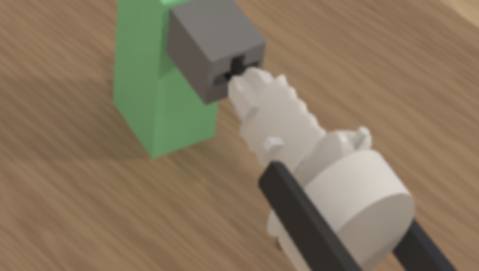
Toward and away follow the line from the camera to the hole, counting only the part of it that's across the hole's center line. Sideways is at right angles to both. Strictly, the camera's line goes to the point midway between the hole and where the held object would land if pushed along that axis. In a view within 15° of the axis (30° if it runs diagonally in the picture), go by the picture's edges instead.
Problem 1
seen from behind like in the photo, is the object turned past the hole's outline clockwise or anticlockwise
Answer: clockwise
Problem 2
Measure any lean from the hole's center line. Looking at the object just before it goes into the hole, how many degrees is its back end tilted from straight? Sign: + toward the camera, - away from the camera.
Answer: -2°
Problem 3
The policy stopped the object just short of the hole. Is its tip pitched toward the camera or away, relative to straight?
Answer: Its tip is pitched toward the camera.
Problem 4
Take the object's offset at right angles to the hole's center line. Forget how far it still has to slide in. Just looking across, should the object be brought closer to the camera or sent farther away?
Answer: closer
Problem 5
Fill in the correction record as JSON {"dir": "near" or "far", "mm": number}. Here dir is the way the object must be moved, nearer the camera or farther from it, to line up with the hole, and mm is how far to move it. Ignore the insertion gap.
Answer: {"dir": "near", "mm": 2.1}
